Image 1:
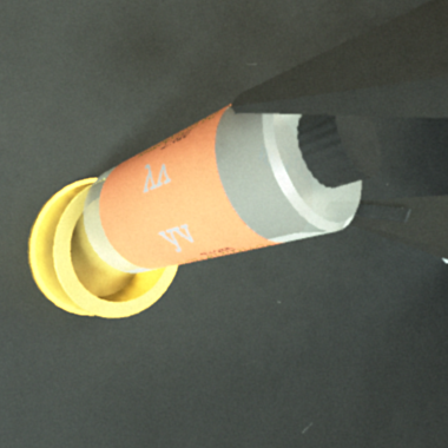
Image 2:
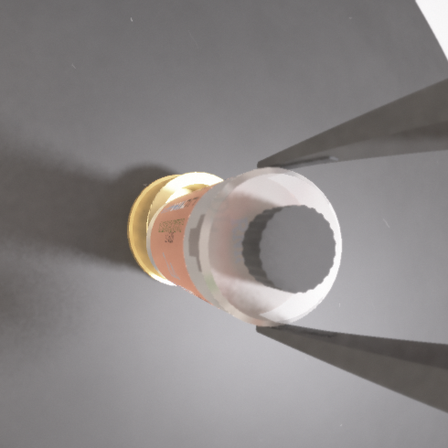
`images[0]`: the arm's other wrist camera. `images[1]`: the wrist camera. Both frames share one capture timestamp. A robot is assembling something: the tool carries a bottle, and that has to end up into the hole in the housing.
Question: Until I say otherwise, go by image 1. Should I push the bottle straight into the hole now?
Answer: Not yet. Tilt the bottle's back end 10 degrees toward the bottom of the picture and 5 degrees nearer to the camera, pivoting on its leading end. Shift the bottle 11.5 mm toward the bottom of the picture. Then slide it straight in.

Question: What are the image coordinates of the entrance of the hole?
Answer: (124, 245)

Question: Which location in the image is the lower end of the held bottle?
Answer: (131, 219)

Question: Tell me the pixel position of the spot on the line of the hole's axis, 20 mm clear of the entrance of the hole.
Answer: (146, 245)

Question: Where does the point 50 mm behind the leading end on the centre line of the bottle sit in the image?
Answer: (206, 191)

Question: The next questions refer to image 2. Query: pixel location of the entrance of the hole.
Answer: (201, 228)

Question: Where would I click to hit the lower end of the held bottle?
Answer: (190, 241)

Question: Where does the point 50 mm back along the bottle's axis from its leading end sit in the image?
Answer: (222, 243)

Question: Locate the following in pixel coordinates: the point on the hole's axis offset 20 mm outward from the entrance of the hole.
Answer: (219, 227)

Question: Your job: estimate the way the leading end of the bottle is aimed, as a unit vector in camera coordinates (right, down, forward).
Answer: [-0.28, -0.04, 0.96]

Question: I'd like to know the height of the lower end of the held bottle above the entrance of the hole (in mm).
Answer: 6.5 mm

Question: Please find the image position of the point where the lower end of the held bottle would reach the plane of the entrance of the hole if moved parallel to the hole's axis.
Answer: (185, 241)

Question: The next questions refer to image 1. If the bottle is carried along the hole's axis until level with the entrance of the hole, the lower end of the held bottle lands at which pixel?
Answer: (124, 219)
